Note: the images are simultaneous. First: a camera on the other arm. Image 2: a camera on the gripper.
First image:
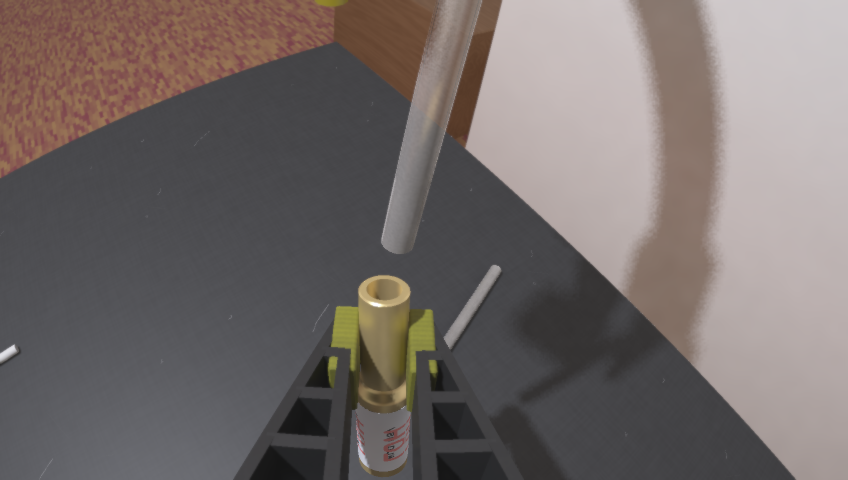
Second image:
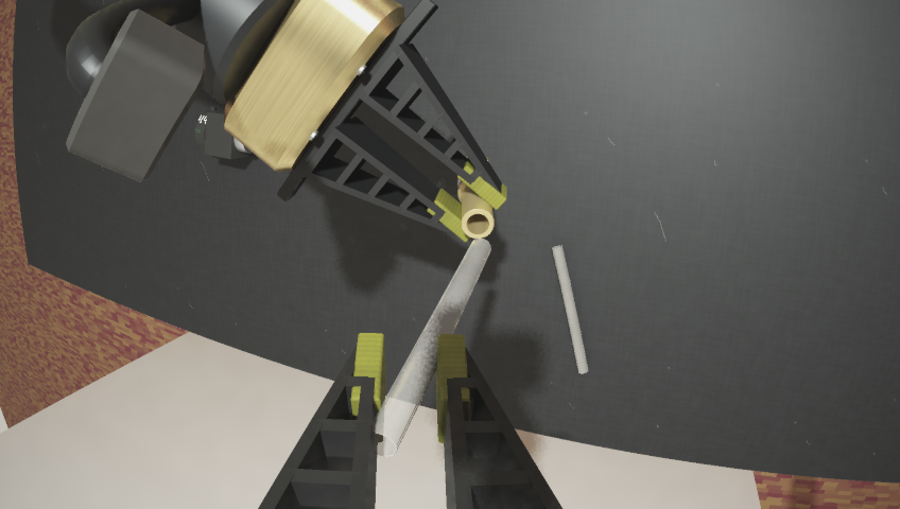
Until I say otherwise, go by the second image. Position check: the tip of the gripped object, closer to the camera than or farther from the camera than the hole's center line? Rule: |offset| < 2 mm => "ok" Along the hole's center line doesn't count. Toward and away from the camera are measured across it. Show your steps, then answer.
The second image: tip at (481, 247), hole at (477, 224)
The first image: tip at (397, 242), hole at (384, 289)
Let g be the gap along the axis, d the offset away from the second image's camera, and s the offset to the right in the second image
s ≈ 0.7 mm
In the second image it looks 9.0 mm out along the axis: 0.41 g + 0.91 d = 9.0
In the first image it looks 11.4 mm out along the axis: 0.8 g + 0.41 d + 0.43 s = 11.4
Solving: g = 11.4 mm, d = 4.7 mm
So: farther
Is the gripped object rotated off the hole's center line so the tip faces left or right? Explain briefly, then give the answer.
Tip at (481, 247)
50 mm back along its center line: (444, 319)
If it were straight, that would be at (485, 323)
The difference has a component of 40.6 px left
At about 3.38 px/mm, that's 40.6 / 3.38 = 12.0 mm
Its rear end leans asin(12.0 / 50) = 14° that way, so its tip points right
So: right
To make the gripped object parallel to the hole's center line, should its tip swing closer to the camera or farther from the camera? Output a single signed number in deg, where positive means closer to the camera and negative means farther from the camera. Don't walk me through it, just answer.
2
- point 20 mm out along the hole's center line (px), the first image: (385, 218)
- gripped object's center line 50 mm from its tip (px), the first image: (446, 46)
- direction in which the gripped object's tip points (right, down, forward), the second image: [0.27, -0.44, 0.86]
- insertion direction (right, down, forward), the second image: [0.03, -0.46, 0.89]
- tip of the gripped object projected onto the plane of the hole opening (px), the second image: (480, 234)
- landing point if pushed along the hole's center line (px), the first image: (396, 280)
